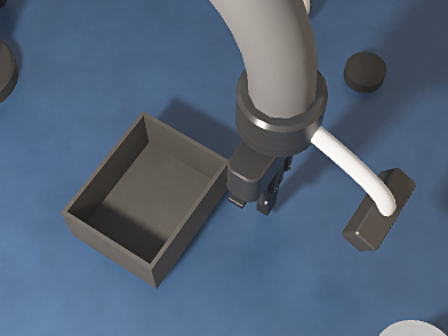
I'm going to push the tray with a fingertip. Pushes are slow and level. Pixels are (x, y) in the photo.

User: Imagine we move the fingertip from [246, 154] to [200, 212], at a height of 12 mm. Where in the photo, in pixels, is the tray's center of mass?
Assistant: [150, 201]

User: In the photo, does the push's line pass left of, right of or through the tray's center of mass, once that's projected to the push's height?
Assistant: Right of it

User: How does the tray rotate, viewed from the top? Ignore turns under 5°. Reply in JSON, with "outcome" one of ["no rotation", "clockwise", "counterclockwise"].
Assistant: {"outcome": "clockwise"}
